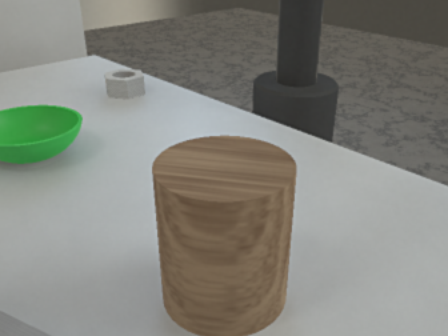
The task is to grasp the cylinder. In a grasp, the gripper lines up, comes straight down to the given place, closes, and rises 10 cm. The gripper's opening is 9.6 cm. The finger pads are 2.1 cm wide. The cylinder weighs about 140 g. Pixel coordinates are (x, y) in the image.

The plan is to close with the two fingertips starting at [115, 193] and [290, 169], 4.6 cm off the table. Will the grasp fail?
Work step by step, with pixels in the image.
Way in: clear.
The fingers overlap it by 2.9 cm from their tips.
They meet a corner or a slope.
That's too steep for friction to hold.
Answer: Yes
